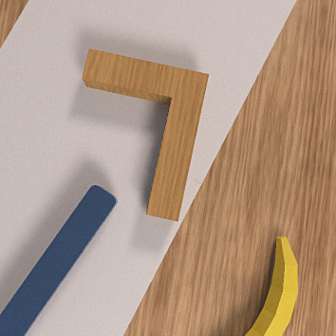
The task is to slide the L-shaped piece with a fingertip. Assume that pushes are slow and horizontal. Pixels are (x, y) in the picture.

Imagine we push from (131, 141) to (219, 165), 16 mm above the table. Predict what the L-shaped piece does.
It slides, and turns counterclockwise by about 35° (seen from above).
